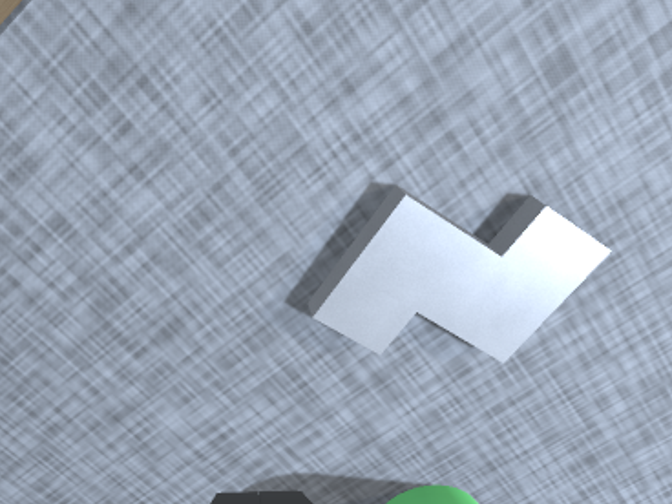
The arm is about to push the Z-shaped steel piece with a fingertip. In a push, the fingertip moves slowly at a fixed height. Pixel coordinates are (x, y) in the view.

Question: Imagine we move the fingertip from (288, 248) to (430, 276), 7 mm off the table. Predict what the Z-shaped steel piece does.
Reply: It slides along with almost no turn.
